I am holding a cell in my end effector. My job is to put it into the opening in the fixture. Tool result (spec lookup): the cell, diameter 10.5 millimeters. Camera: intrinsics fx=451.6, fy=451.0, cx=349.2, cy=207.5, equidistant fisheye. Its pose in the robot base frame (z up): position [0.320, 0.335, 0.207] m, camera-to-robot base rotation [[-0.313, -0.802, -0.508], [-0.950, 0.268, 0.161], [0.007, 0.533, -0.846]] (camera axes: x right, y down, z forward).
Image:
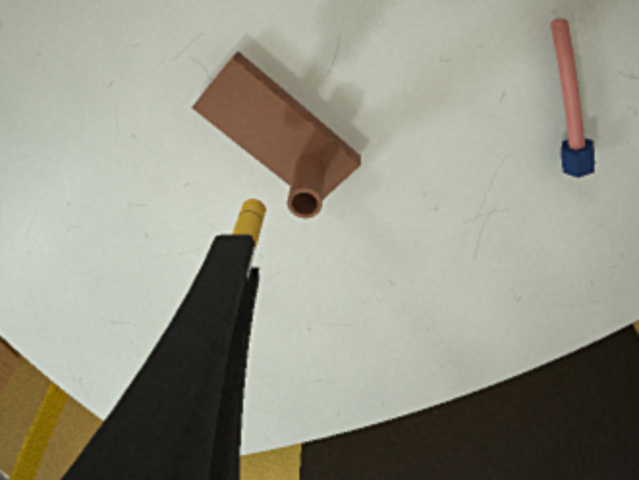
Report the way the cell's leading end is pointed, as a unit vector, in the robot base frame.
[0.00, 0.00, -1.00]
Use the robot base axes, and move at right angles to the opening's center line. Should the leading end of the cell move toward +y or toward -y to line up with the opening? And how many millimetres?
20.0 mm -y
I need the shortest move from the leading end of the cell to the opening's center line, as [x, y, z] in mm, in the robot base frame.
[-6.9, -20.0, 0.0]
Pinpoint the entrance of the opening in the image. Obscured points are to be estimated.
(304, 203)
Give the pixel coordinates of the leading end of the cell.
(254, 208)
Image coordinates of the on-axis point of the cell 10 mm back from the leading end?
(249, 221)
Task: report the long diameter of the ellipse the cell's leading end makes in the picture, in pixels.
24
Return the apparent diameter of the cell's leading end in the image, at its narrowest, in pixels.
20
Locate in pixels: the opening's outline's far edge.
(301, 214)
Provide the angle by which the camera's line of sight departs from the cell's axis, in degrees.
34
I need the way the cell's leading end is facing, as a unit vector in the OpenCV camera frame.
[-0.01, -0.53, 0.85]
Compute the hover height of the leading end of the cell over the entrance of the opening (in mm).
4.3
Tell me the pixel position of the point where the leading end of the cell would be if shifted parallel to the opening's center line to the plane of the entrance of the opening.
(255, 203)
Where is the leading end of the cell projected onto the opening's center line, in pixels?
(303, 209)
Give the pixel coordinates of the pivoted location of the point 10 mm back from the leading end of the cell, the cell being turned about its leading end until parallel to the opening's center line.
(249, 221)
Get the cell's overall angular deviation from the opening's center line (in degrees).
0
